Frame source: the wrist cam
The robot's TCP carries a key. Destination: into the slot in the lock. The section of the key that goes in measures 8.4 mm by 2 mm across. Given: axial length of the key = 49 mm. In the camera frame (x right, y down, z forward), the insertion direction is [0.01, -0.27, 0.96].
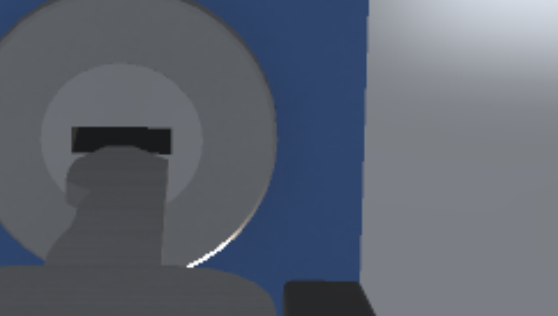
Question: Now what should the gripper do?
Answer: It's lined up and straight, so guide it straight in.
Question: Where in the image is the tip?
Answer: (120, 157)
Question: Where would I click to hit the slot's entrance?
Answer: (121, 140)
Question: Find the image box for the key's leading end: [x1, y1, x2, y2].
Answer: [105, 146, 135, 168]
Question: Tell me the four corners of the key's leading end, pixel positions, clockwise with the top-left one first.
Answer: (105, 146), (134, 147), (135, 168), (105, 168)
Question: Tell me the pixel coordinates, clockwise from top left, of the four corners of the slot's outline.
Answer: (71, 126), (171, 127), (171, 154), (71, 153)
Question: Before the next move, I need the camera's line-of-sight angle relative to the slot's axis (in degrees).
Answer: 20.7 degrees
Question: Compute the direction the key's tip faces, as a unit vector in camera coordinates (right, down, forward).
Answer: [0.02, -0.27, 0.96]
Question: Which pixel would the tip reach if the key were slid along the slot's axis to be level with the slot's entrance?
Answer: (123, 140)
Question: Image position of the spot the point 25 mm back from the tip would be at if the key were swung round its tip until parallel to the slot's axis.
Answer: (101, 284)
